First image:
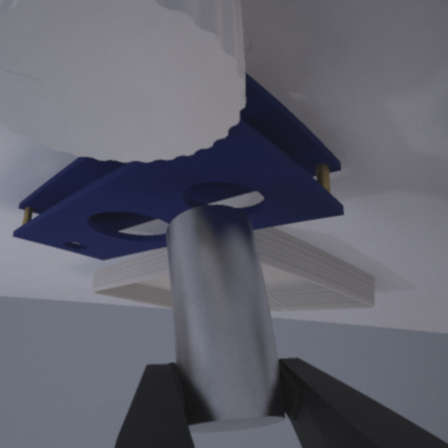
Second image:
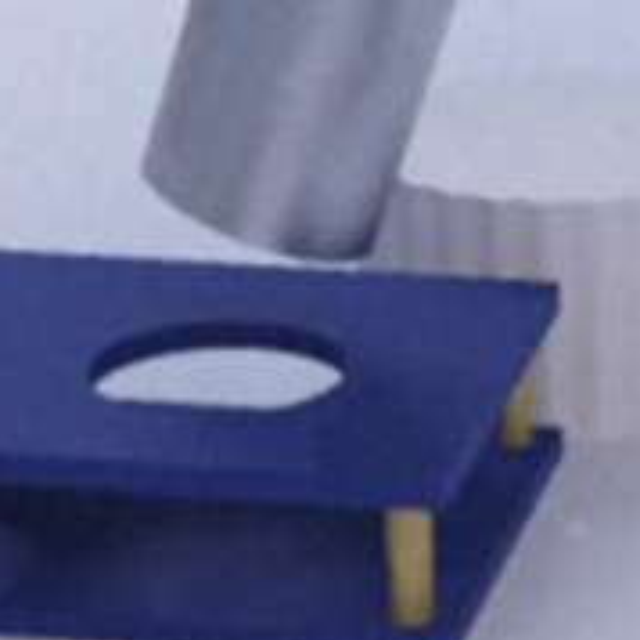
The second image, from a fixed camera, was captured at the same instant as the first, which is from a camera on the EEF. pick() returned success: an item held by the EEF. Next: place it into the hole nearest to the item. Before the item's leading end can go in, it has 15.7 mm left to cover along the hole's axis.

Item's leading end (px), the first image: (209, 232)
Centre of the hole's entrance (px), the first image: (223, 200)
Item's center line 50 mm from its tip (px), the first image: (229, 387)
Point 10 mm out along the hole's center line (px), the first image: (222, 226)
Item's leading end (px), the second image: (257, 205)
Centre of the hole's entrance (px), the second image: (217, 365)
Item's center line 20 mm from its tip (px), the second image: (311, 38)
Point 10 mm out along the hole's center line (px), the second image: (211, 280)
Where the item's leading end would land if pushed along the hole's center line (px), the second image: (266, 338)
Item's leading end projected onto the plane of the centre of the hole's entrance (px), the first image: (212, 188)

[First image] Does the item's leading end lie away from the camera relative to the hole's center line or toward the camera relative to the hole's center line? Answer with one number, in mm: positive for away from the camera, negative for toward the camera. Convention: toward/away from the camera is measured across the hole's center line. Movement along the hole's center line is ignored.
-9.1

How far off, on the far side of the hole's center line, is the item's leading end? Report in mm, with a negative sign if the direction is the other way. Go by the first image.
-9.1

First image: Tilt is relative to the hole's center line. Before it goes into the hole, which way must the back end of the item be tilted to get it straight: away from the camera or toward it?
The back end must be tilted 17° away from the camera.

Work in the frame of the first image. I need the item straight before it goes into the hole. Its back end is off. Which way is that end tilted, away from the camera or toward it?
Toward the camera.

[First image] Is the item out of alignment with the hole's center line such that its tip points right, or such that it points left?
Left

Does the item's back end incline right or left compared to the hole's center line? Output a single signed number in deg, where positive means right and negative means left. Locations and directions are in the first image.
12

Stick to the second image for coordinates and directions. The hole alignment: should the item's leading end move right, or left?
Left

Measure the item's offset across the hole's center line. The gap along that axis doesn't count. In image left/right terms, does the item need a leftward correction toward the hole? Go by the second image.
Yes
